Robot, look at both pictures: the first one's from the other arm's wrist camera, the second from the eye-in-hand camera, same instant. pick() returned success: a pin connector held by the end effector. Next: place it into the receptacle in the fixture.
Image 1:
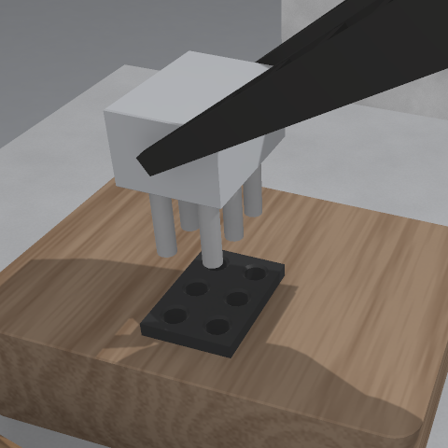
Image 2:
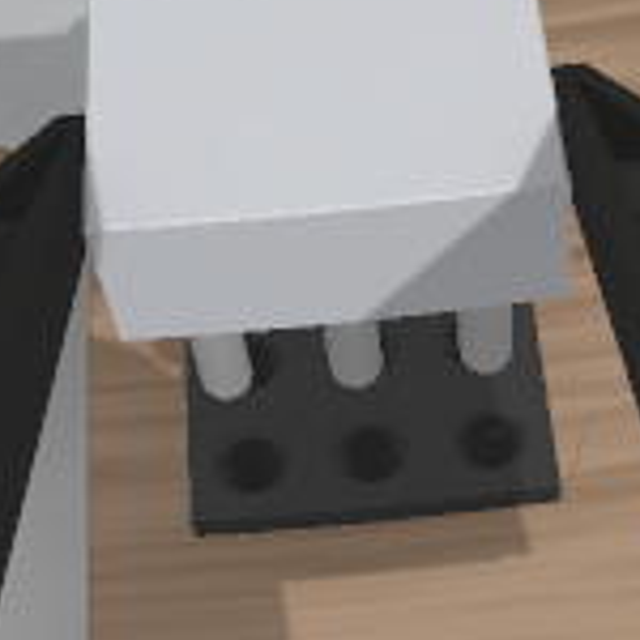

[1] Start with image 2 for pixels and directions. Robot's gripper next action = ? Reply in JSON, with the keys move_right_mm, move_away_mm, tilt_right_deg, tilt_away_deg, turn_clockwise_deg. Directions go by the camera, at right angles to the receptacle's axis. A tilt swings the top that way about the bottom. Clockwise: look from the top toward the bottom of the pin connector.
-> {"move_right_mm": 0.0, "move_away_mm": 0.1, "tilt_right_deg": 0, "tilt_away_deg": 0, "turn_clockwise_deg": 0}
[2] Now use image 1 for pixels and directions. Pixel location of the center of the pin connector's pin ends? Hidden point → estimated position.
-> (212, 231)
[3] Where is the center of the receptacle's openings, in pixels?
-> (216, 292)
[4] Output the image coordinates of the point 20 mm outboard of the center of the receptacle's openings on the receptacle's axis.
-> (211, 230)
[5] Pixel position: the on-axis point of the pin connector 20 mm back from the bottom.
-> (206, 160)
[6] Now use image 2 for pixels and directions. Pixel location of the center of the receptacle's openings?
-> (366, 400)
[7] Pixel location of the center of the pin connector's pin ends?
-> (351, 311)
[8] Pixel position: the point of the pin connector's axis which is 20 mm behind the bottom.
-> (334, 201)
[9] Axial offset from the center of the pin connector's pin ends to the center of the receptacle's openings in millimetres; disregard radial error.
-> 20 mm
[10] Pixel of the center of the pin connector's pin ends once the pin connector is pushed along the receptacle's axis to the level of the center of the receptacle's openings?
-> (366, 401)
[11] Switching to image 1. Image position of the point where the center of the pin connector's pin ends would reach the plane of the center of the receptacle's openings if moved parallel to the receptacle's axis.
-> (217, 292)
